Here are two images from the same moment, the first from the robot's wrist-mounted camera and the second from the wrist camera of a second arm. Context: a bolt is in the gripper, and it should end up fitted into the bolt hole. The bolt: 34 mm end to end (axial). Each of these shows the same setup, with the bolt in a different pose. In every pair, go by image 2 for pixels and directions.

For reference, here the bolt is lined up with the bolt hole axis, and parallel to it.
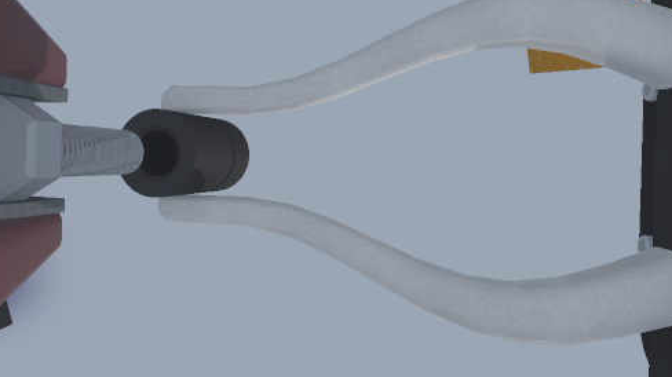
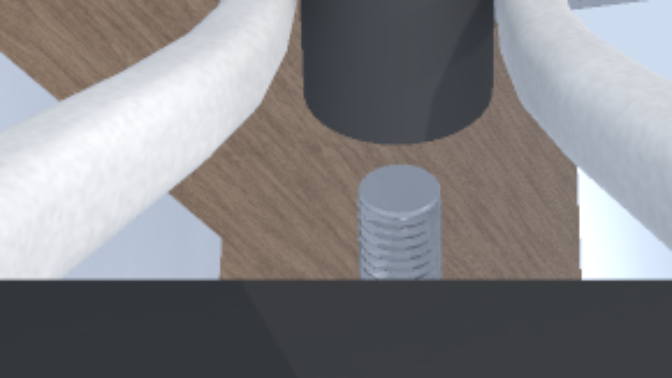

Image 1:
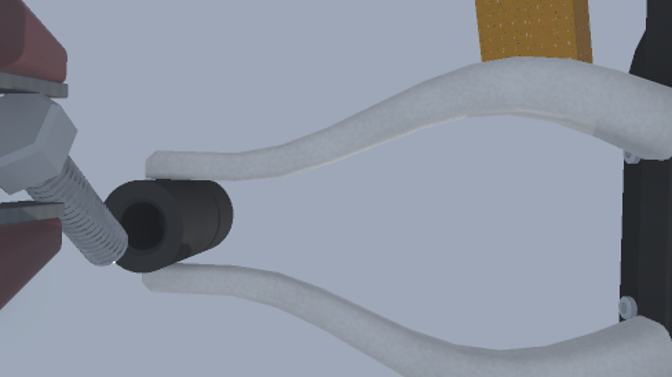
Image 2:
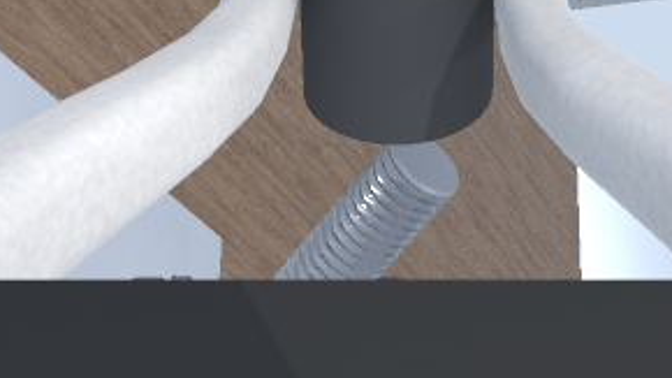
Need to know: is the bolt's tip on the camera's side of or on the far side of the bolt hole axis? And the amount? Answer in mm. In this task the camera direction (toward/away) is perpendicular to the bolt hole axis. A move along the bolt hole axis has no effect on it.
1.6 mm to the far side
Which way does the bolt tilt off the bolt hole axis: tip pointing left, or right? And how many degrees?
35° right
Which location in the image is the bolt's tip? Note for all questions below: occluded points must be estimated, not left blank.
(426, 161)
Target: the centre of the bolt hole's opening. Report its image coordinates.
(398, 87)

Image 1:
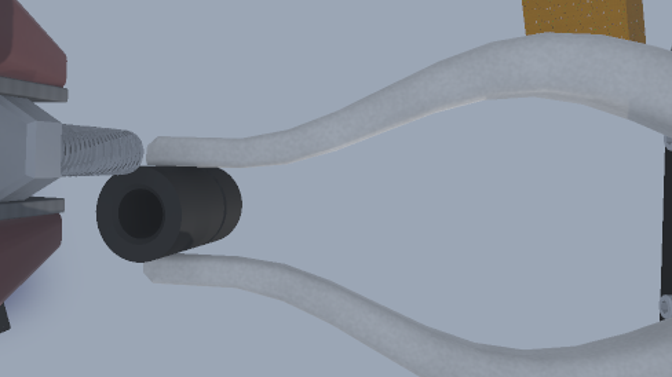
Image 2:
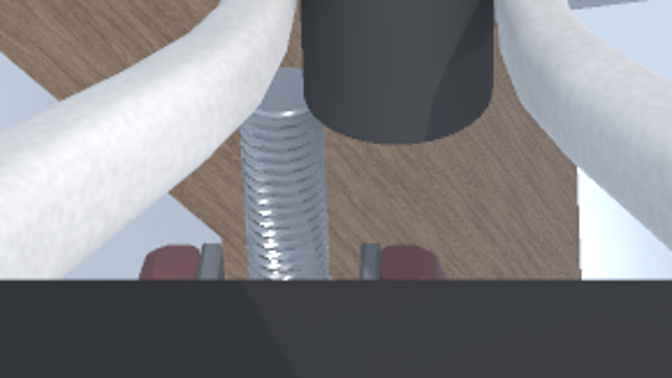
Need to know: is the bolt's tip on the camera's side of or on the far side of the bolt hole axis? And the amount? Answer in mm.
2.7 mm to the far side
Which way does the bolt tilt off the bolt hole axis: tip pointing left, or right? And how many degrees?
0°
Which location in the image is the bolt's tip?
(280, 89)
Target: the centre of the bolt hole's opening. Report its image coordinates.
(398, 87)

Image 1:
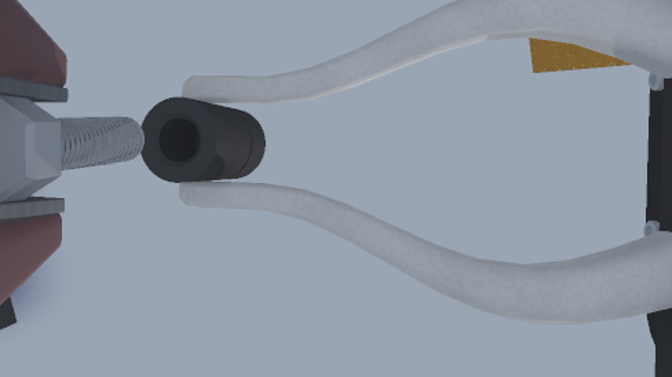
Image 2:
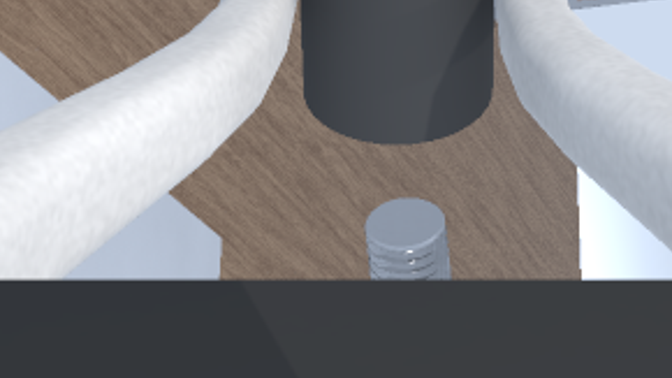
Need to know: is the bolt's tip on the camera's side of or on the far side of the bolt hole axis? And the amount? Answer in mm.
1.9 mm to the far side
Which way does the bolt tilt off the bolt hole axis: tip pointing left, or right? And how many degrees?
4° left
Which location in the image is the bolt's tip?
(404, 221)
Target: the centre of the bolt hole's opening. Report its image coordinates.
(398, 87)

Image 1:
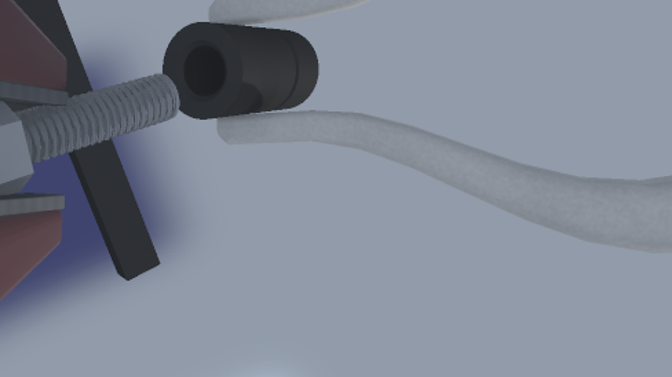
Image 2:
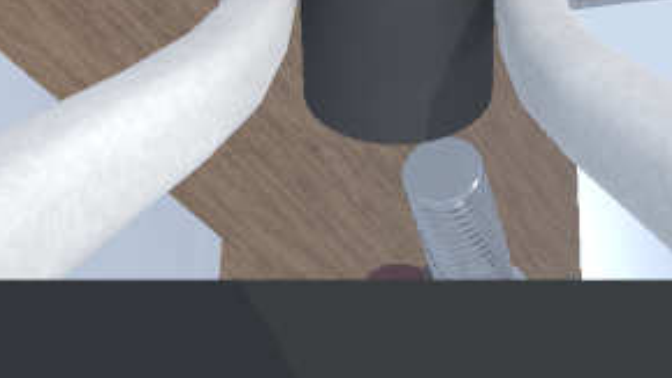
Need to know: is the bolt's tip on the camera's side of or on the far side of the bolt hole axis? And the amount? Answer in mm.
0.7 mm to the far side
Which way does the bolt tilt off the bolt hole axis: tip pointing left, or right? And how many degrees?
10° left
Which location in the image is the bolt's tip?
(441, 169)
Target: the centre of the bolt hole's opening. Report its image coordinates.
(398, 87)

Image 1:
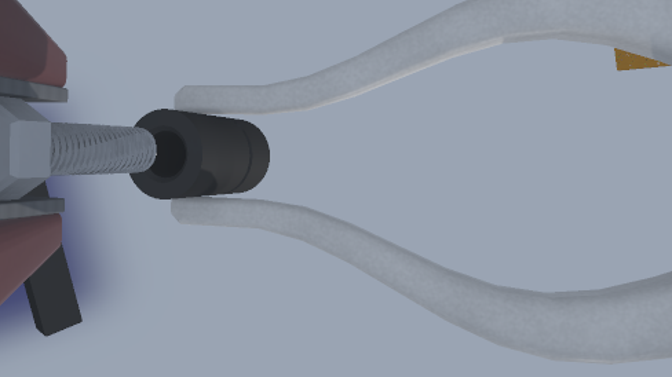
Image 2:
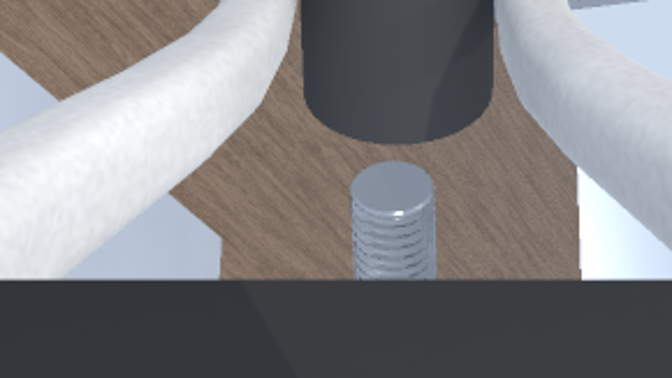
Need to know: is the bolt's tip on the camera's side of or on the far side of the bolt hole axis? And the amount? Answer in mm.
1.5 mm to the camera's side
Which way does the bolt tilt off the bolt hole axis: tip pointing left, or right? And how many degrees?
1° left
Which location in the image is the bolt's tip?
(392, 186)
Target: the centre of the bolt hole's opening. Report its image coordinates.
(398, 87)
